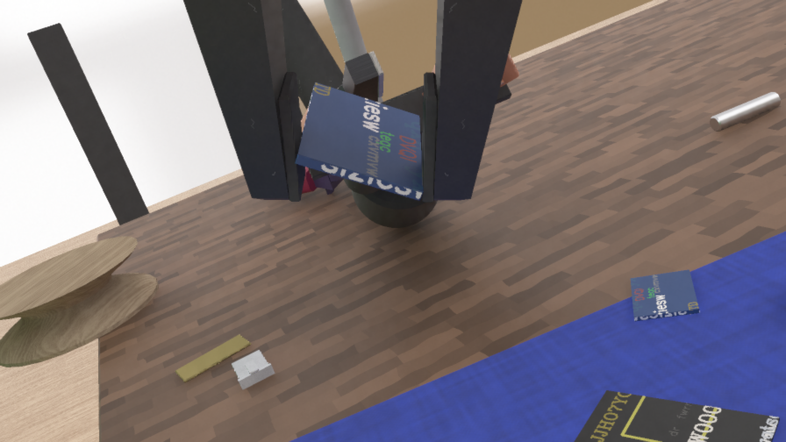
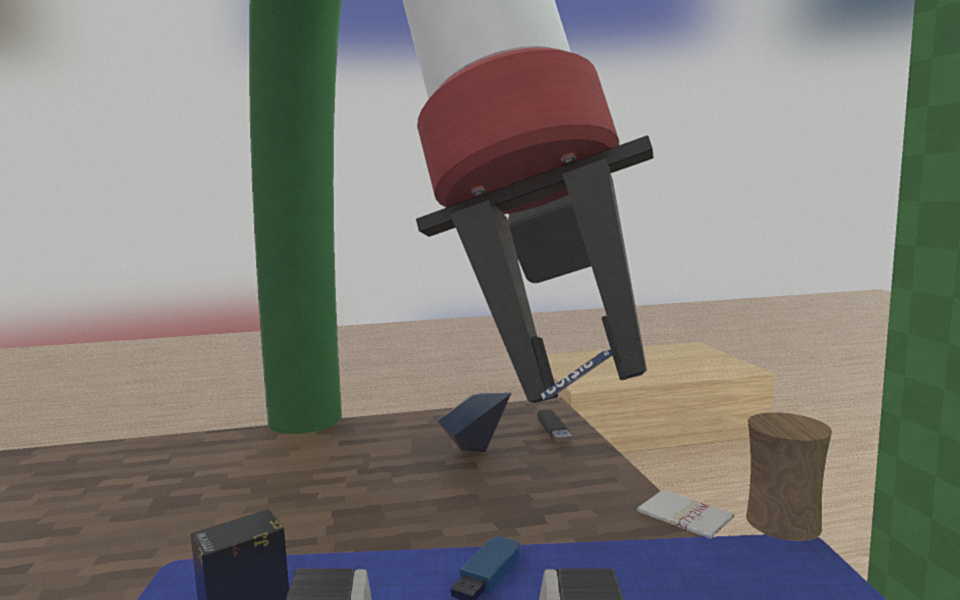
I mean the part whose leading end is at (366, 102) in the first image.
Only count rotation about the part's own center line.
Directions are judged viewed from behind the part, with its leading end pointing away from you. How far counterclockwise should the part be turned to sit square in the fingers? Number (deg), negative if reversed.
19

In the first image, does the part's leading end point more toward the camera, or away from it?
Away

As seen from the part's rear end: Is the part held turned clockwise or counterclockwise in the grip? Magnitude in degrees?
Clockwise, 19 deg

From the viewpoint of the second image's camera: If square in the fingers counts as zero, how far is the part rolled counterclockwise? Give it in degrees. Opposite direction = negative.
19

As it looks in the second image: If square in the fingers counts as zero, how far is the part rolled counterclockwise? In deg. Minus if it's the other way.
19
